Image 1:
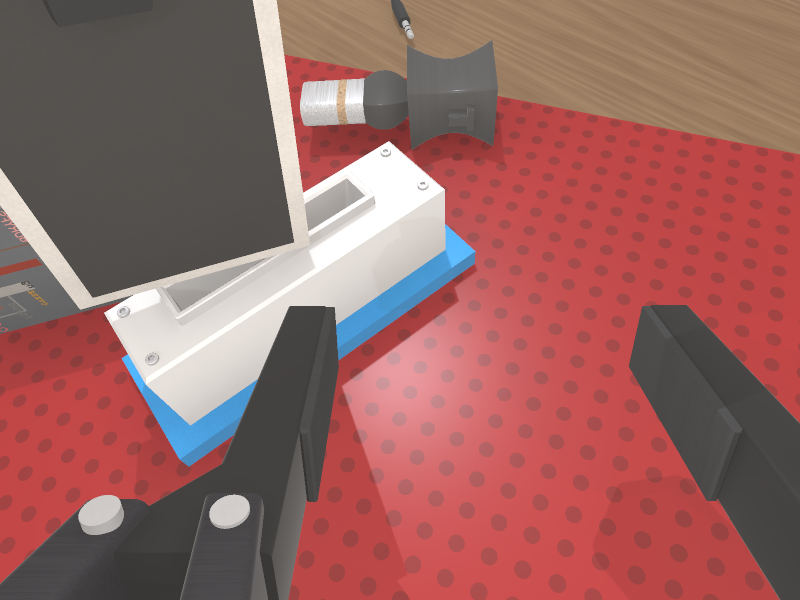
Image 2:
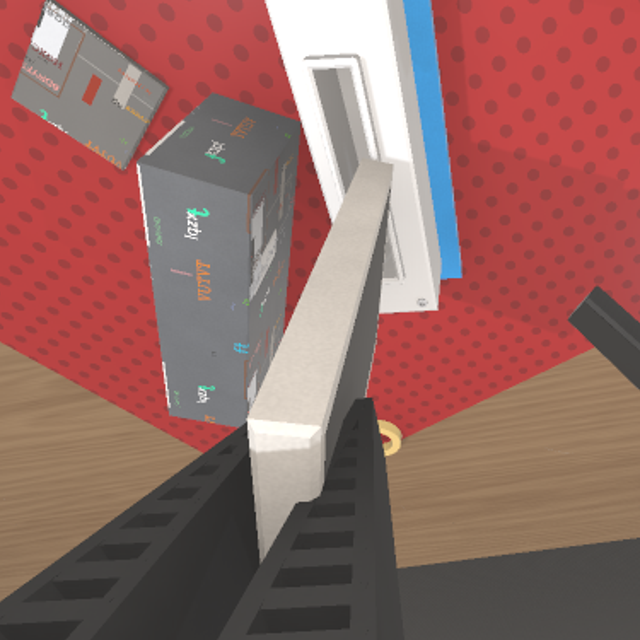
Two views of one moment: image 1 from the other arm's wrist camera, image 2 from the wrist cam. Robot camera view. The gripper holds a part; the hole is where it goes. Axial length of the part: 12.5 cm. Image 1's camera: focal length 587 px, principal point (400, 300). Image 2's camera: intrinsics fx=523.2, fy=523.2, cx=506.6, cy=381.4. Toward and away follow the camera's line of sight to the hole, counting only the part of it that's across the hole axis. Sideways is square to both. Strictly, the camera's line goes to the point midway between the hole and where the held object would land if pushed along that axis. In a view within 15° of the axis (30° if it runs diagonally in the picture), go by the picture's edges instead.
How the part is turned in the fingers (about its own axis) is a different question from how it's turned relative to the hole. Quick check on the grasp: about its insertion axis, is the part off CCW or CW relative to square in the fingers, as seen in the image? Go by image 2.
CW

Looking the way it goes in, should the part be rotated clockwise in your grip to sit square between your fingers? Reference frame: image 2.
No

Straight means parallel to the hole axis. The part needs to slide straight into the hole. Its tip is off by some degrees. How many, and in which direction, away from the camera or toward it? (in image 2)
6.8 degrees, away from the camera.

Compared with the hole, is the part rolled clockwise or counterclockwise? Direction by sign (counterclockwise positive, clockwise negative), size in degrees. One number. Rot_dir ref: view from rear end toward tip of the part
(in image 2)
-15.9

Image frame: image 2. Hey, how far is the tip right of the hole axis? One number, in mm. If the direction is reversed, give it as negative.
9.8

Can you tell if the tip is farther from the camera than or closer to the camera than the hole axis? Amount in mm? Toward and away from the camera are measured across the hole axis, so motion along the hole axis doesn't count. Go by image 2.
Farther, 22.0 mm
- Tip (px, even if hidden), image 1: (198, 266)
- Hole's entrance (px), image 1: (268, 238)
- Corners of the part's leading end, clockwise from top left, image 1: (83, 288), (299, 229), (305, 246), (86, 307)
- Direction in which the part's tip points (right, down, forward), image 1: [-0.04, 0.55, 0.83]
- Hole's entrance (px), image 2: (360, 190)
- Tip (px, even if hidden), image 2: (370, 259)
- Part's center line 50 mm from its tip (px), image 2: (350, 336)
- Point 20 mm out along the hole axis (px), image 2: (350, 219)
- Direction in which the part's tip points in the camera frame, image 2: [-0.08, -0.63, 0.77]
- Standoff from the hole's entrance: 4.8 mm
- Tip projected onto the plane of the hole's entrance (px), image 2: (372, 252)
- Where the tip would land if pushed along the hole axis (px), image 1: (203, 275)

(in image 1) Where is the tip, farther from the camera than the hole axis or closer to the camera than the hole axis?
Closer

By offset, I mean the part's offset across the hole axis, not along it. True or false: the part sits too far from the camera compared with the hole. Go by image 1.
False
